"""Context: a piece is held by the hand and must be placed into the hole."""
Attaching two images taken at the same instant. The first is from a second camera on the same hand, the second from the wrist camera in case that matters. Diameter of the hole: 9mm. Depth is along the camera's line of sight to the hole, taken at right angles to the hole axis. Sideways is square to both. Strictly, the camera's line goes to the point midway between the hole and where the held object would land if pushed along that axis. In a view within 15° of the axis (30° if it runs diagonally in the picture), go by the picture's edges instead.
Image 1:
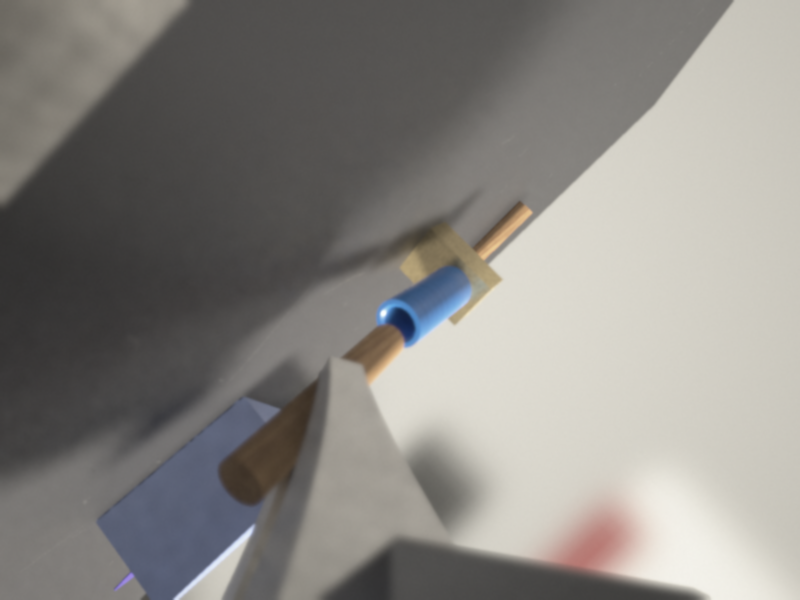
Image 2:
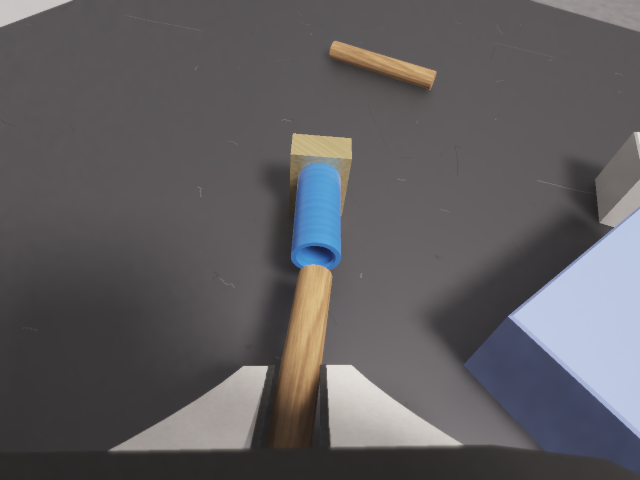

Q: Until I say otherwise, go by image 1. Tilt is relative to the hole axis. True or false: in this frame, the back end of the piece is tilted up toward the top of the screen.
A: False
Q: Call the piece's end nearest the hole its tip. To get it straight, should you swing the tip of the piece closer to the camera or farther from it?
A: closer
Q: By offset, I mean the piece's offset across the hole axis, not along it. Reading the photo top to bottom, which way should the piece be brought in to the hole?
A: Toward the top
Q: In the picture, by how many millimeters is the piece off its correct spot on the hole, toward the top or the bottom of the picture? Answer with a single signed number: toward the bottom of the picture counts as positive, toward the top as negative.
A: +2 mm
